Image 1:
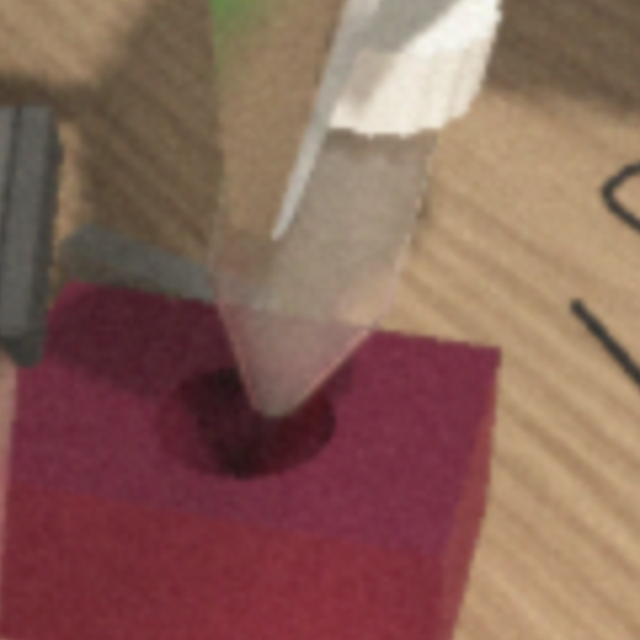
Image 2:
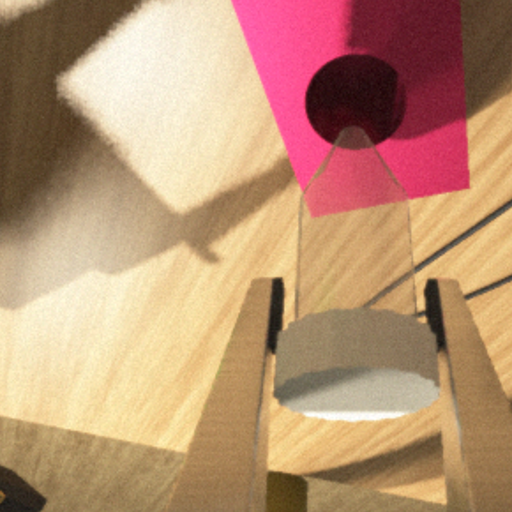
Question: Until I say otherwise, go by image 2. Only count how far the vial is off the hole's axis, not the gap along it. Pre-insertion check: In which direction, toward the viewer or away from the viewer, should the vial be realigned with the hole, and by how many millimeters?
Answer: Toward the viewer, 5.4 mm
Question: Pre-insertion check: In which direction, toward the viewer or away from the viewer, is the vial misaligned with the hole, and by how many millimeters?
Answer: Away from the viewer, 5.4 mm
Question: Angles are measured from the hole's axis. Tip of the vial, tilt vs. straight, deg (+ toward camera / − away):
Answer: 11°
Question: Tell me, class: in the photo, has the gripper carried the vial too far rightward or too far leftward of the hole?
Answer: It has carried it too far leftward.
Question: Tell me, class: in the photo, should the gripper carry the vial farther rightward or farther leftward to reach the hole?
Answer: It should carry it farther rightward.
